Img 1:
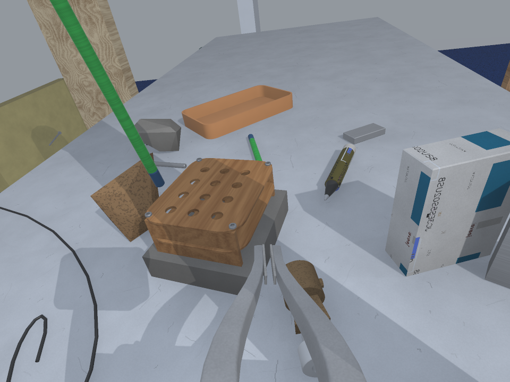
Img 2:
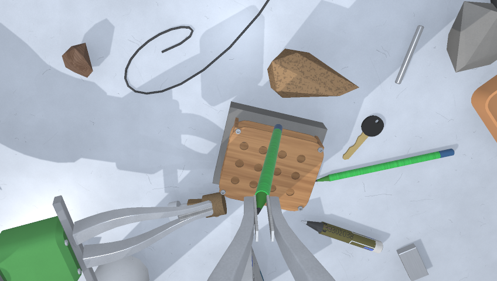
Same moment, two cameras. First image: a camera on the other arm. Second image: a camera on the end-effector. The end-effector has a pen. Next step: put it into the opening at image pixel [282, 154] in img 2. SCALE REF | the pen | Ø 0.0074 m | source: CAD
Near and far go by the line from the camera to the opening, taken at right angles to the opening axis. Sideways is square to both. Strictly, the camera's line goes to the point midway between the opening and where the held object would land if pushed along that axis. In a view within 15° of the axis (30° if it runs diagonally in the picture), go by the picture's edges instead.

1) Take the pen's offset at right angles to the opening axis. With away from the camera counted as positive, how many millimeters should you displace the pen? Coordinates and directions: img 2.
26 mm

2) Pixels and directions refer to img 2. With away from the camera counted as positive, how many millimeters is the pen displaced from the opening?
-26 mm

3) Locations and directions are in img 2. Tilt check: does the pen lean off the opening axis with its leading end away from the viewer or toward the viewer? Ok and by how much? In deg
5.6 degrees away

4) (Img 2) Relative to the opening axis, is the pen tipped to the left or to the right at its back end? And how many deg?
7.9 degrees left

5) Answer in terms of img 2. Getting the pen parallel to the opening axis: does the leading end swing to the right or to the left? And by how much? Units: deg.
7.9 degrees left
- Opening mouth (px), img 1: x=194, y=181
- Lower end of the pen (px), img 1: x=160, y=184
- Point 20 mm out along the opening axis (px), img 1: x=188, y=158
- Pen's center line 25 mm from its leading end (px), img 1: x=146, y=159
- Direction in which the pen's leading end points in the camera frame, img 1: [0.19, 0.71, 0.68]
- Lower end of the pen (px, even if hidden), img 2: x=278, y=127
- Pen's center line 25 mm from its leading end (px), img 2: x=276, y=136
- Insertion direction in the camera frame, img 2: [0.00, -0.35, 0.94]
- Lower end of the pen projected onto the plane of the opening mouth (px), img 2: x=278, y=127
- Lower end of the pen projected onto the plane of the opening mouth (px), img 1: x=161, y=186

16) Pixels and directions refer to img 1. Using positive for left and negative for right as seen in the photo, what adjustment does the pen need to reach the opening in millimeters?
-25 mm

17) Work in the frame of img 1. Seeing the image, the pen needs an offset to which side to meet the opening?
The right

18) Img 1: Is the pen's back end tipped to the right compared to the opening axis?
No

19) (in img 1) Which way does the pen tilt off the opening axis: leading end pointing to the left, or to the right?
Right

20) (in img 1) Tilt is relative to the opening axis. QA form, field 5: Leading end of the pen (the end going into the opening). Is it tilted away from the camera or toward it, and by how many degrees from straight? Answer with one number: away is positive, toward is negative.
6.9°

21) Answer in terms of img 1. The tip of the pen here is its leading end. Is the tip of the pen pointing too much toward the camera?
No
